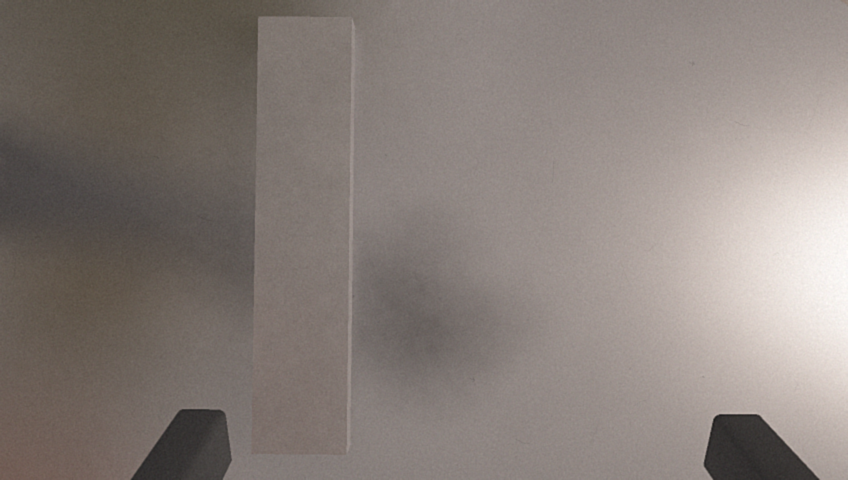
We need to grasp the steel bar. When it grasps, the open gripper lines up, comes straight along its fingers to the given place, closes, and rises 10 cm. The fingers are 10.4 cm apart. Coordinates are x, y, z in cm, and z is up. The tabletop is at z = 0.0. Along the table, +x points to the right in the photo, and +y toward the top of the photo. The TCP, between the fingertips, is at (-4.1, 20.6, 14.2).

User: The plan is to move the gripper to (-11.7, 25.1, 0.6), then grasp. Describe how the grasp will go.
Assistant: It's held firmly, and lifts cleanly.

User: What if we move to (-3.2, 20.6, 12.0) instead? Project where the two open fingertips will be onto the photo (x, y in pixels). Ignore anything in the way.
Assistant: (294, 406) and (694, 409)

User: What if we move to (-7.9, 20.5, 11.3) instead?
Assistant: (129, 403) and (511, 406)

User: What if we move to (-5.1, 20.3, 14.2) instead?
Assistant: (183, 452) and (661, 456)

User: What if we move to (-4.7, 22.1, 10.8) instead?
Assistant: (252, 343) and (620, 346)
